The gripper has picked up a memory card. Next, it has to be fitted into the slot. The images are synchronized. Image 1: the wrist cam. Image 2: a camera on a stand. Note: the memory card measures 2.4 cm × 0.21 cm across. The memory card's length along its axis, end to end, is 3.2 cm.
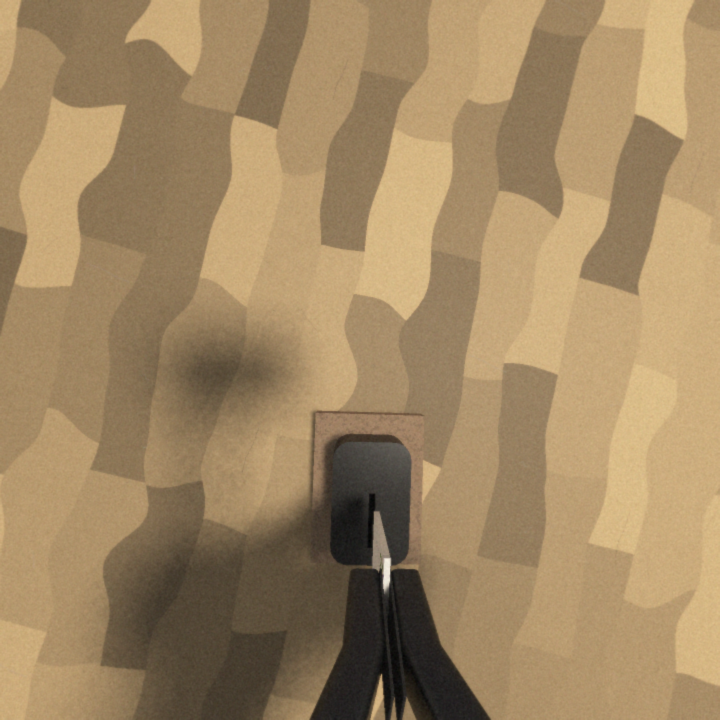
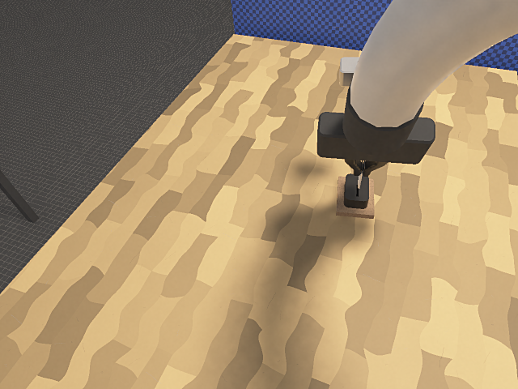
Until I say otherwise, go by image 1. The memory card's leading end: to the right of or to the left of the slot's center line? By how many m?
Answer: 0.000 m

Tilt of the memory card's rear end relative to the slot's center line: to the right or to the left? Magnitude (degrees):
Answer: 0°
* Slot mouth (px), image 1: (371, 520)
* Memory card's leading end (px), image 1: (375, 541)
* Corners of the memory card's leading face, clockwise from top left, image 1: (374, 511), (379, 511), (377, 570), (372, 570)
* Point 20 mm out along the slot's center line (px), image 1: (375, 544)
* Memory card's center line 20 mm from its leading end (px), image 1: (381, 572)
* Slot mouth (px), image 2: (357, 190)
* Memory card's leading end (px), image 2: (359, 182)
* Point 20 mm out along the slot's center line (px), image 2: (359, 181)
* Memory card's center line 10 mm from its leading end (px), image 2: (359, 178)
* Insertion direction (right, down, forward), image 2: [0.05, 0.66, 0.75]
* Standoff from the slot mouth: 0.017 m
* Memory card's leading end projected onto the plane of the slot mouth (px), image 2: (357, 190)
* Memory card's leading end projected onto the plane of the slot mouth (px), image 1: (371, 520)

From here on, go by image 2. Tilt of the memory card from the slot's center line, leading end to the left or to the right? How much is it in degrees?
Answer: 0°

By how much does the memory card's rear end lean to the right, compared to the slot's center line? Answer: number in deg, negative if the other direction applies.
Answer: 0
